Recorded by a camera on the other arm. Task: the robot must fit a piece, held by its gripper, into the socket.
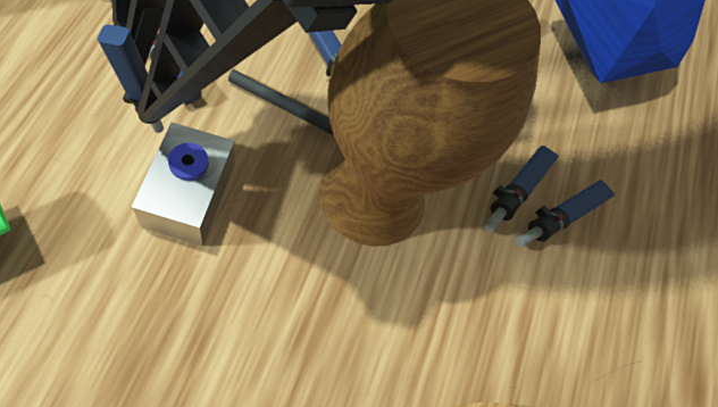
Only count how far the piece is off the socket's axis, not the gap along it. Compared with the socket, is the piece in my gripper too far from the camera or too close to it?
It's too far from the camera.
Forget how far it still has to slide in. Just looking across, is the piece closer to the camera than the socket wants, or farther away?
farther away
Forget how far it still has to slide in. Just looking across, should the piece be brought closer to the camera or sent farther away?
closer
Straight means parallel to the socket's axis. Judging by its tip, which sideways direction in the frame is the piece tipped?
Right
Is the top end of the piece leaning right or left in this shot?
Left.
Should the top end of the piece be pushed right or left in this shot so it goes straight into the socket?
Right.
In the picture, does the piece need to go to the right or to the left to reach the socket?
It needs to go to the right.
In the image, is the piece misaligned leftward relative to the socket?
Yes
